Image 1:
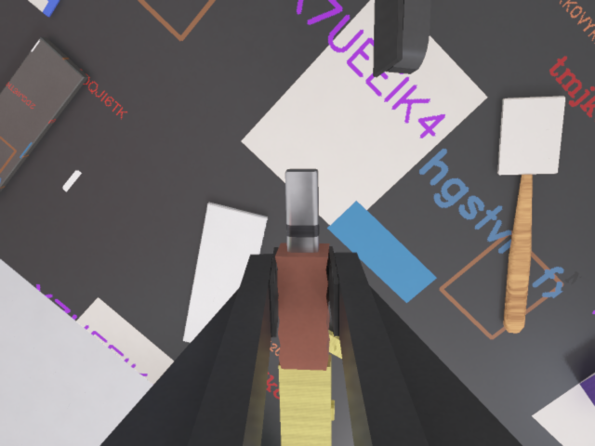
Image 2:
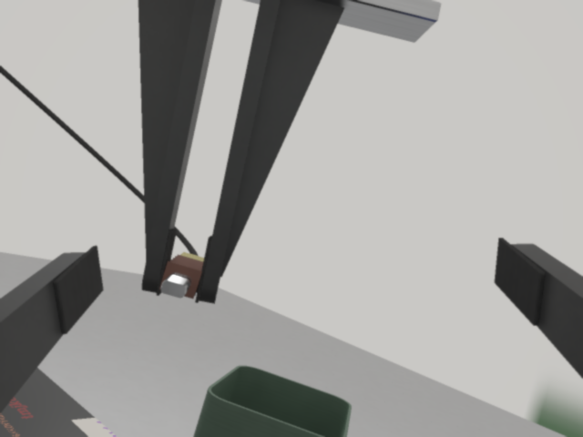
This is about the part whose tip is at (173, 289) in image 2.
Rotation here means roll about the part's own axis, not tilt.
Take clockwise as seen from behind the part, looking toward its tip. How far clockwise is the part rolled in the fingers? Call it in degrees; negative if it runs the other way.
-5.4
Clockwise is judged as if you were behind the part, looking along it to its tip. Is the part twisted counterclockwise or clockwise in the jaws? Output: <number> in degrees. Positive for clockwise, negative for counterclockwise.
-5.4
